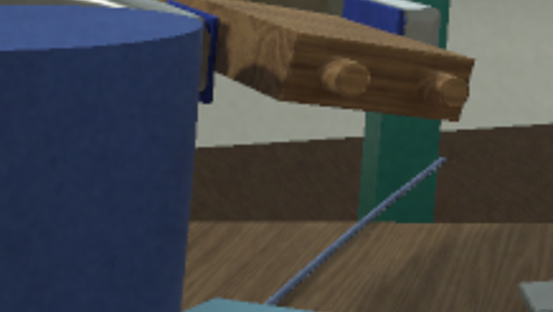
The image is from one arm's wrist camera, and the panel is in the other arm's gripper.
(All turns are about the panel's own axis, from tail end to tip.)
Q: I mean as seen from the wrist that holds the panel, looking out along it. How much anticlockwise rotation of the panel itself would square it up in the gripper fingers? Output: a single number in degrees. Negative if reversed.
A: -11
